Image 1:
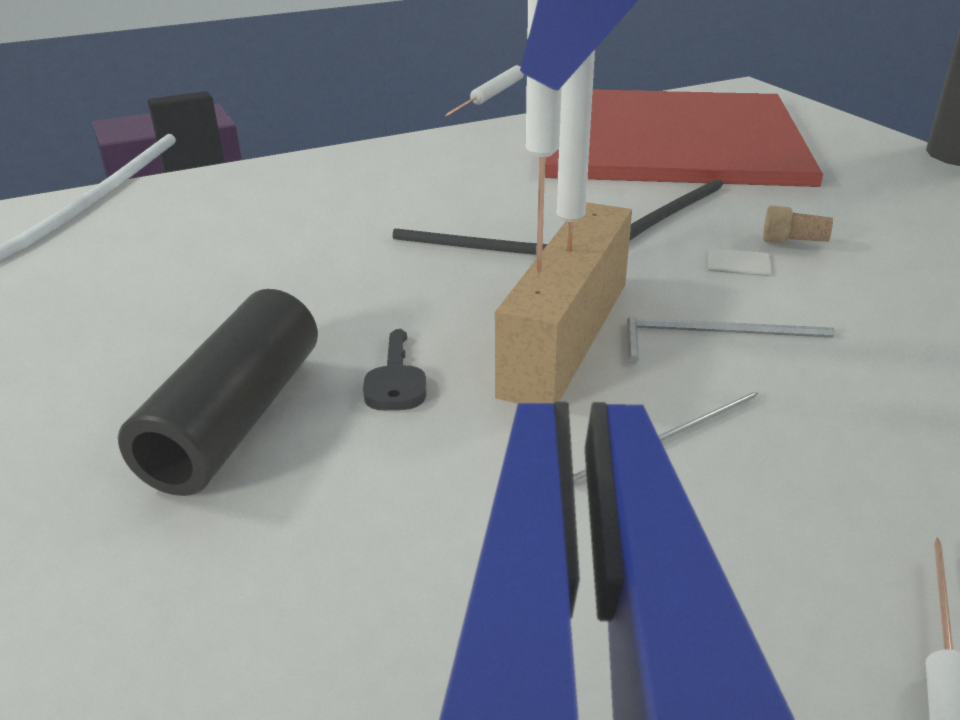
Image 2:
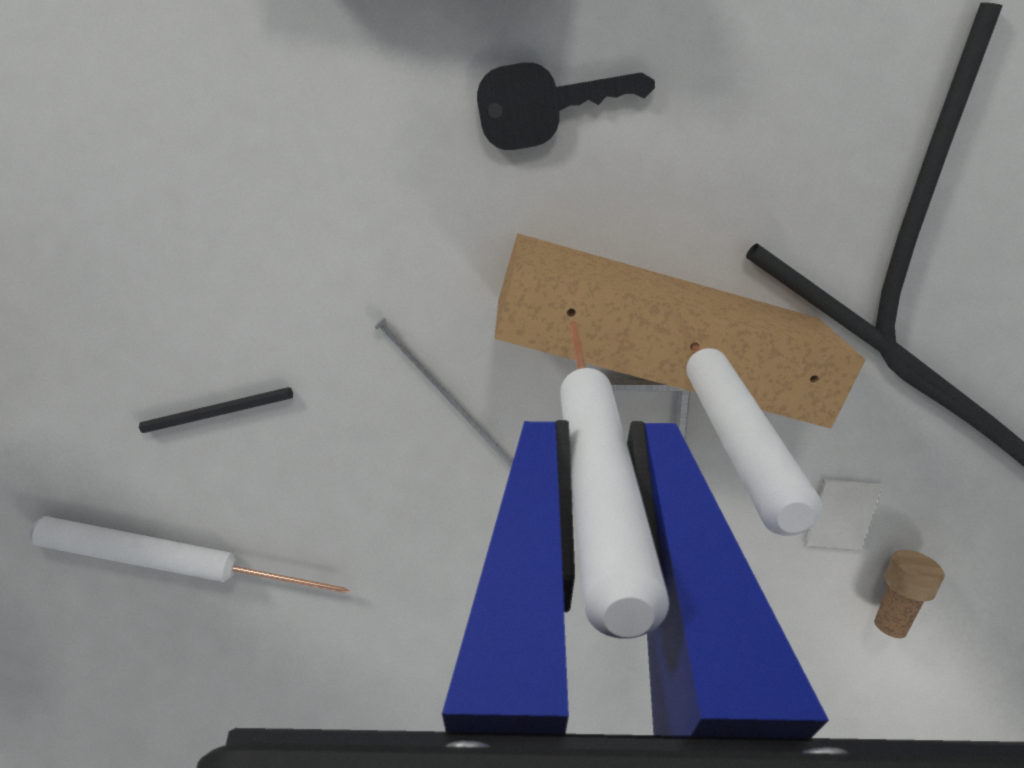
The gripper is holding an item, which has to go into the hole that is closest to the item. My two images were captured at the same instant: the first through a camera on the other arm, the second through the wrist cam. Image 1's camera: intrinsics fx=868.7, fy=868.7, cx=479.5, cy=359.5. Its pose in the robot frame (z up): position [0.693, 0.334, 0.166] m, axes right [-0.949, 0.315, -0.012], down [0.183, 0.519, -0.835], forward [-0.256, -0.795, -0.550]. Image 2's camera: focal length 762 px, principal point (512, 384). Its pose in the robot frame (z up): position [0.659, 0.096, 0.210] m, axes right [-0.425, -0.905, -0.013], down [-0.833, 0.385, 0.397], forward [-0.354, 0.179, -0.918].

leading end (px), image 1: (538, 275)
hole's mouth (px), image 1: (538, 292)
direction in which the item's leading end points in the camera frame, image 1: [0.01, 0.84, 0.55]
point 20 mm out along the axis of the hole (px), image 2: (576, 341)
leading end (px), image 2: (572, 321)
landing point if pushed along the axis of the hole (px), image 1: (538, 292)
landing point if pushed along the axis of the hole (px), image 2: (570, 312)
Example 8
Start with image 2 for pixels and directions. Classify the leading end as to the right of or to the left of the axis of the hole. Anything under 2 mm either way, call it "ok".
ok
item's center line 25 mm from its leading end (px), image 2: (579, 359)
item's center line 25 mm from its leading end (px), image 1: (541, 200)
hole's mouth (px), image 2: (571, 313)
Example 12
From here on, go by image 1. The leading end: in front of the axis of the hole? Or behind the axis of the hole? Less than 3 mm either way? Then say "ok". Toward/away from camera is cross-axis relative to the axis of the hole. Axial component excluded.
ok
